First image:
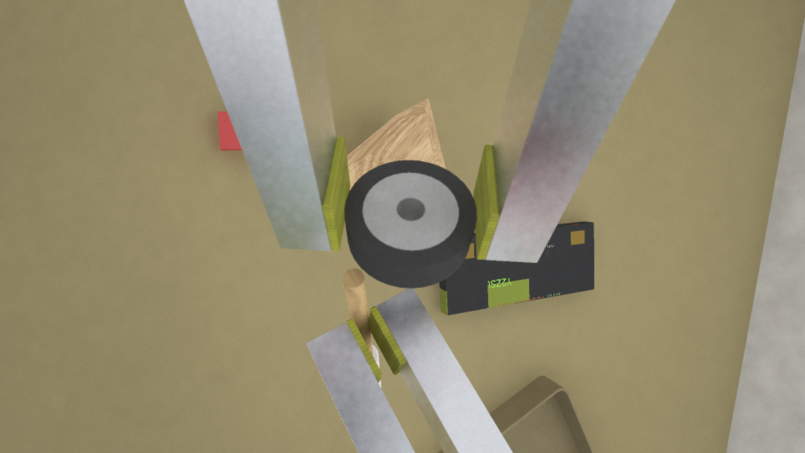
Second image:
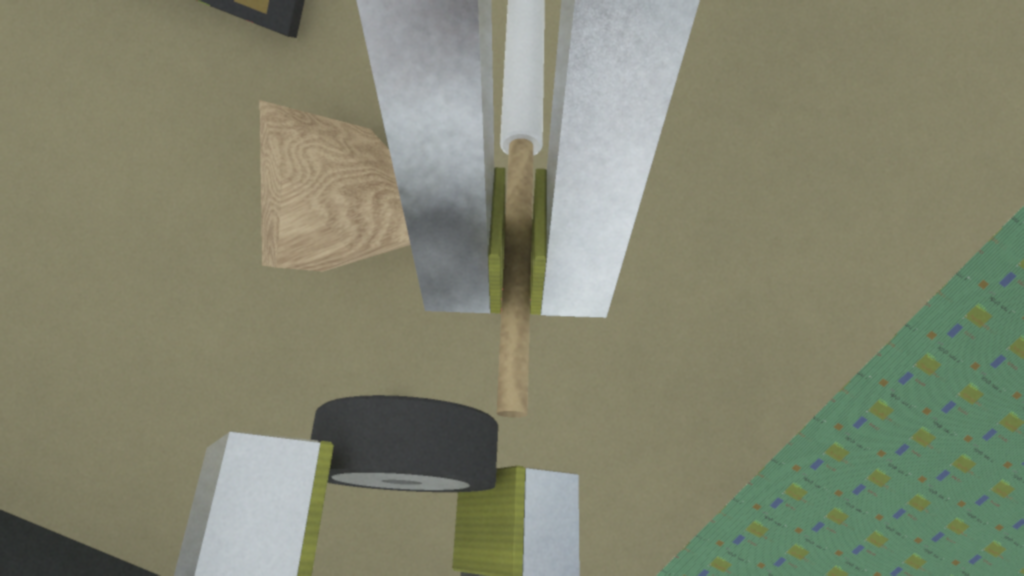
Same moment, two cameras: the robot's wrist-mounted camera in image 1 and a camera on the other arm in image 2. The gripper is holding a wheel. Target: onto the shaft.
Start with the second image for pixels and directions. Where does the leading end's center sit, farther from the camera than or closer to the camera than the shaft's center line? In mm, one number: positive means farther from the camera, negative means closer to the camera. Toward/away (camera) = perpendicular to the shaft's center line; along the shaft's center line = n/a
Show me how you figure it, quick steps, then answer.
The second image: leading end at (409, 417), shaft at (512, 414)
The first image: leading end at (408, 234), shaft at (353, 277)
Let g be the gap along the axis, d the offset away from the second image's camera, and s the offset to the right in the second image
s ≈ -19.6 mm
In the second image it looks 1.3 mm out along the axis: 0.98 g + 0.21 d + 0.02 s = 1.3
In the first image it looks 9.6 mm out along the axis: 0.48 g + 0.85 d - 0.21 s = 9.6
Solving: g = 0.4 mm, d = 6.2 mm
Answer: 6.2

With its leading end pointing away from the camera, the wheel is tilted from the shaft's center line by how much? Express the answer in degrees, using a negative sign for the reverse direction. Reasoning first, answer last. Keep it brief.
If it were straight, the wheel would be seen about 79° from end-on
It's seen about 78° from end-on
Its tail end leans 79 - 78 = 1° closer to the camera, so its leading end points farther from the camera
Answer: 1

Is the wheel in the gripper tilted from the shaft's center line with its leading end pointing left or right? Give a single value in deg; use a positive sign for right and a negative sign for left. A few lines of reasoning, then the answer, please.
Leading end at (409, 417)
10 mm back along its center line: (403, 470)
If it were straight, that would be at (403, 470)
The difference has a component of 0.3 px left
At about 5.34 px/mm, that's 0.3 / 5.34 = 0.1 mm
Its tail end leans asin(0.1 / 10) = 1° that way, so its leading end points right
Answer: 1
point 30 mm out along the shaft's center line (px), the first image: (343, 211)
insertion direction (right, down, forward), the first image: [-0.02, 0.57, 0.82]
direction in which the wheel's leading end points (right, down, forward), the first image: [-0.03, 0.56, 0.83]
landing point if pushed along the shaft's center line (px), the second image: (409, 415)
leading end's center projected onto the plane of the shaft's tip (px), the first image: (408, 235)
